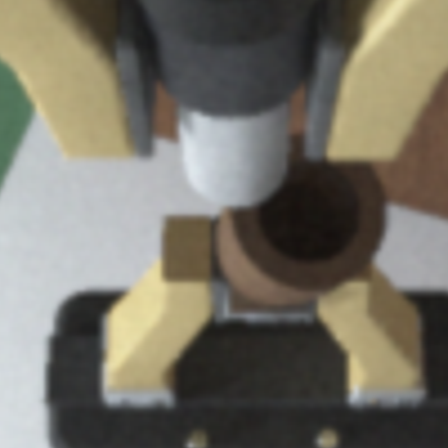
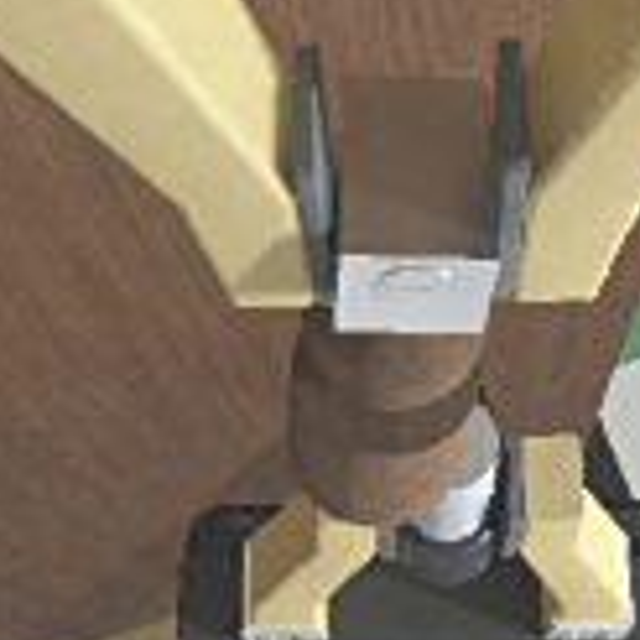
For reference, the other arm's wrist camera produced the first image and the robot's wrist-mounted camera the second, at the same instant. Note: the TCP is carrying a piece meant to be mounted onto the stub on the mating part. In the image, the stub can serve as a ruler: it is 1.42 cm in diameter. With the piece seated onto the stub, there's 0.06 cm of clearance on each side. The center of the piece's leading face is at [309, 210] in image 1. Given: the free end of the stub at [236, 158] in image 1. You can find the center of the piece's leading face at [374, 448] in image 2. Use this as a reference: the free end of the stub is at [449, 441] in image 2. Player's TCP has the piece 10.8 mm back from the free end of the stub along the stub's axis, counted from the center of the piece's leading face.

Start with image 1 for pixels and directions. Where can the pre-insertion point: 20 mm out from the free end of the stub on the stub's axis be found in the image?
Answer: [238, 207]

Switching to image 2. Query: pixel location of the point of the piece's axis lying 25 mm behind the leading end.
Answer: [388, 355]

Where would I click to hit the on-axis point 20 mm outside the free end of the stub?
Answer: [451, 398]

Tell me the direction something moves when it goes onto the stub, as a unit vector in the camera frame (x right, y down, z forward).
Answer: [0.03, 0.38, 0.92]

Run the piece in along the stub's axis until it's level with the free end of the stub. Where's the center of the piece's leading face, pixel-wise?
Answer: [377, 468]

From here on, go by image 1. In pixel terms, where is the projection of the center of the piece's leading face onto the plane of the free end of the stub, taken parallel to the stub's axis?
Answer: [312, 184]

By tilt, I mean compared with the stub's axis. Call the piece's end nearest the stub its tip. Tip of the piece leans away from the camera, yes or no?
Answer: No

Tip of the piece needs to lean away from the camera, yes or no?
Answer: Yes

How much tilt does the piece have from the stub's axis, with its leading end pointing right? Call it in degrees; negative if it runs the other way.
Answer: 6.5

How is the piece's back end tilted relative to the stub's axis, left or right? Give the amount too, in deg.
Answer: 6.5° left

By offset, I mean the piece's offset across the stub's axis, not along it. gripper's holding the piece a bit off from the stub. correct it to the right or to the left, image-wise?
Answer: to the left

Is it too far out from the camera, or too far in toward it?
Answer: Too far in toward the camera, 3.3 mm.

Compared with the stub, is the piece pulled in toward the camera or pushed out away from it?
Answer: Pulled in

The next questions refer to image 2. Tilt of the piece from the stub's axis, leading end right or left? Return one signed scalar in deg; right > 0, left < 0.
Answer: -6.0

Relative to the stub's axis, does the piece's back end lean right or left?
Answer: Right
